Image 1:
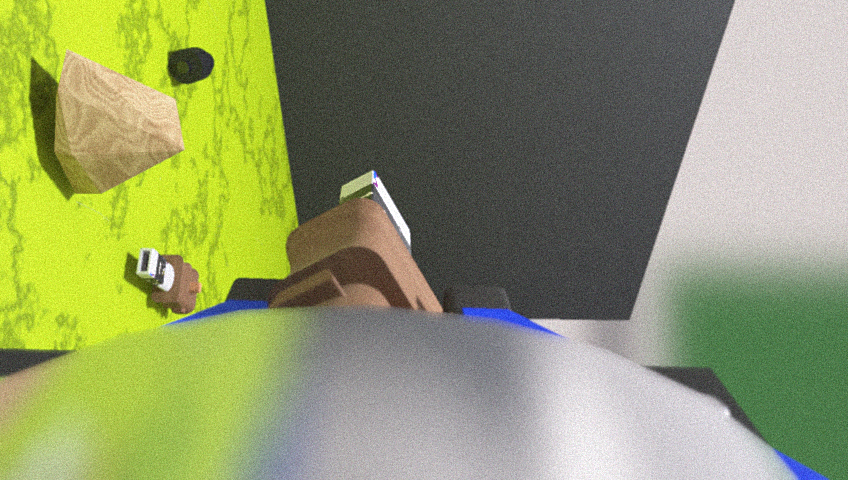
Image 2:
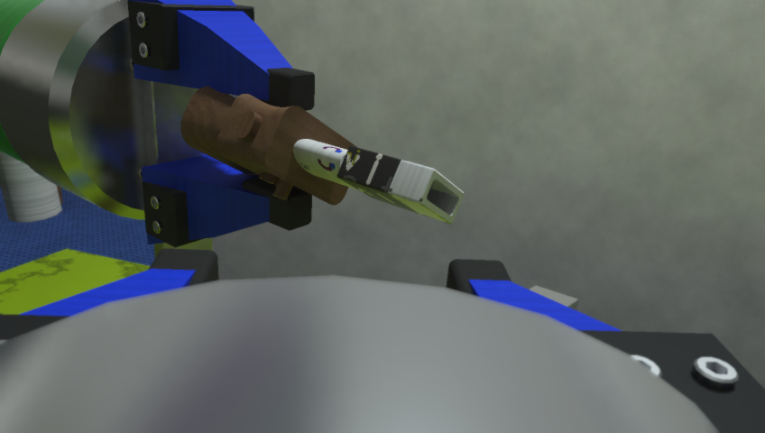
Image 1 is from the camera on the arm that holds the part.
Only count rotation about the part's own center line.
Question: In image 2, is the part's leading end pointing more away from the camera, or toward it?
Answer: Toward
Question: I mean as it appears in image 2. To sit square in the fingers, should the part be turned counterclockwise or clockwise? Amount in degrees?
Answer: 31 degrees counterclockwise
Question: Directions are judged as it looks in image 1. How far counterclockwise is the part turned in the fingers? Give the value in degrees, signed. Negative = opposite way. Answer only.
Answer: +31
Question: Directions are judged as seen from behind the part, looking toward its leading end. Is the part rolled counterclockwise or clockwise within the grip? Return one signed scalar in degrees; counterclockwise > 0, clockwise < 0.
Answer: +31
